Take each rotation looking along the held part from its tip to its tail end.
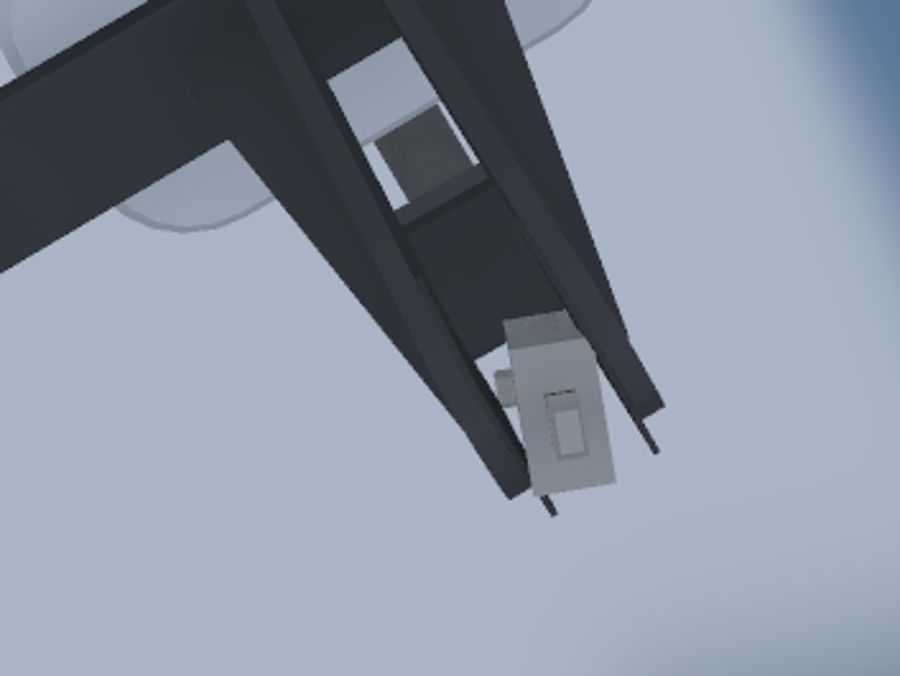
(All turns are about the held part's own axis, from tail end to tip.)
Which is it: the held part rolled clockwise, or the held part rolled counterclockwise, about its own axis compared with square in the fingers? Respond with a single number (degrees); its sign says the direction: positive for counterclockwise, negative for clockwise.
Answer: -21
